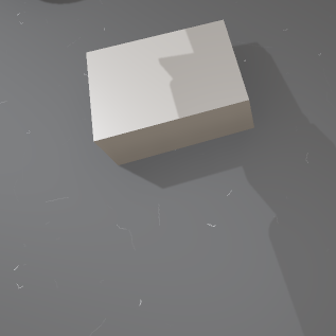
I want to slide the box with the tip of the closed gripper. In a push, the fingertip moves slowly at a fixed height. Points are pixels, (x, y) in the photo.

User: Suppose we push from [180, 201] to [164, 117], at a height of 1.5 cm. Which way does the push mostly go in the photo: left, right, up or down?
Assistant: up

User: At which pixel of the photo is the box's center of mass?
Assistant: [172, 90]

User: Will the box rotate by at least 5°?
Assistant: Yes
